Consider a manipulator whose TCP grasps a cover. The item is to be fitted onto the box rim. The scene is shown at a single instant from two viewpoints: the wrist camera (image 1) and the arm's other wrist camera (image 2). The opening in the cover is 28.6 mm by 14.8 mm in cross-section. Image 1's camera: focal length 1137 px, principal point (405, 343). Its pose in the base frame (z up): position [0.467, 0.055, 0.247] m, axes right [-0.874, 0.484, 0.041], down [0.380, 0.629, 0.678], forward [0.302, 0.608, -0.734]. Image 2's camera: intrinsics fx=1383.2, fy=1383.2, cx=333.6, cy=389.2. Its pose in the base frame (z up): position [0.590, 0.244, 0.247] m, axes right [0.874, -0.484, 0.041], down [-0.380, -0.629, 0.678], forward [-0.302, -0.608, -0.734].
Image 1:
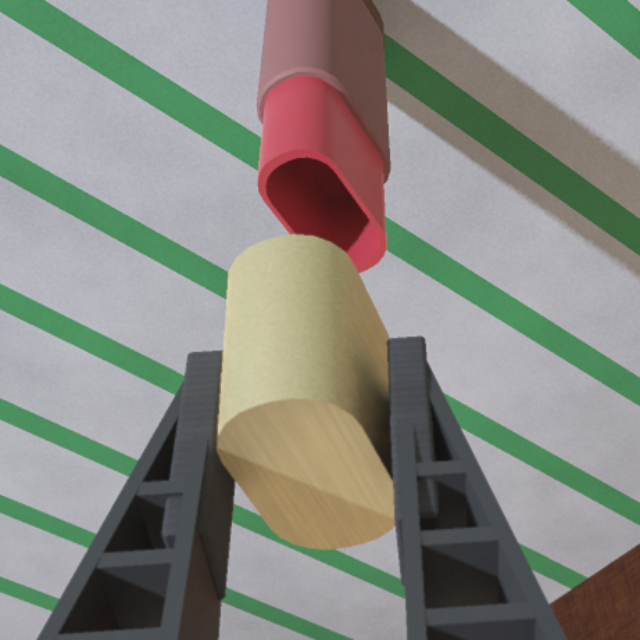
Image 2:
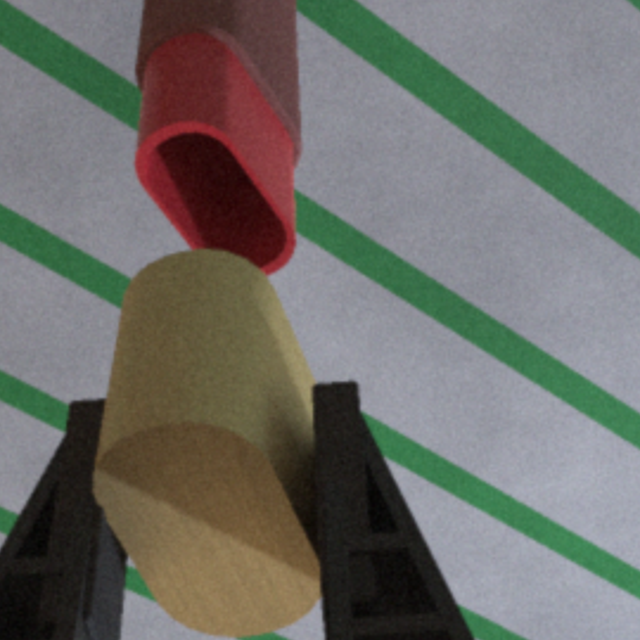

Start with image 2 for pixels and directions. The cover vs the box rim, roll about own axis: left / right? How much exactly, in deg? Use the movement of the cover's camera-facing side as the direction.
right, 10.8°
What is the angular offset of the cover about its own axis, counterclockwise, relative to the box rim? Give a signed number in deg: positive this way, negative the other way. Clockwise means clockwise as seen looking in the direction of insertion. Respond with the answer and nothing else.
-10.8
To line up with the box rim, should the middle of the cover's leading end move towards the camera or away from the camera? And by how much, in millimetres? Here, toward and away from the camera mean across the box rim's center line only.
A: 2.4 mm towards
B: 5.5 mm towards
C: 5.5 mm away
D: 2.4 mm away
A
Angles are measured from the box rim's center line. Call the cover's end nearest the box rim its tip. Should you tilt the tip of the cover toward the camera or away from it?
toward
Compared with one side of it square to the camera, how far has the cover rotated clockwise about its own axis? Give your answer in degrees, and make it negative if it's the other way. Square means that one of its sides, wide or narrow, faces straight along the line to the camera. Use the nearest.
-24.2
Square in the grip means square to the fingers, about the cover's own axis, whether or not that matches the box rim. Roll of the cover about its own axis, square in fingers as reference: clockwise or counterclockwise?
counterclockwise
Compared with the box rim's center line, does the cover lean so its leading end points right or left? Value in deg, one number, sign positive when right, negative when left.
1.5
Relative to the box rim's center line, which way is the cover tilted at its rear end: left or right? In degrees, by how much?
left, 1.5°
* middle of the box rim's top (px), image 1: (323, 215)
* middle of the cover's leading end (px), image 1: (312, 315)
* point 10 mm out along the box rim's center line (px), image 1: (323, 252)
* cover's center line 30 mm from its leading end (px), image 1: (313, 475)
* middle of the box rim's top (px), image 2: (217, 205)
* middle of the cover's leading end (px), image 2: (224, 357)
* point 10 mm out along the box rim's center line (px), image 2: (215, 249)
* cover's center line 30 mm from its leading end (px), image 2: (212, 532)
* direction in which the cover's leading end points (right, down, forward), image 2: [-0.02, -0.64, 0.77]
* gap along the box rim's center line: 28.5 mm
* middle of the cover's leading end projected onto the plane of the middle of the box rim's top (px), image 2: (227, 220)
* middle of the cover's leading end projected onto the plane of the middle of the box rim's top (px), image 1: (315, 203)
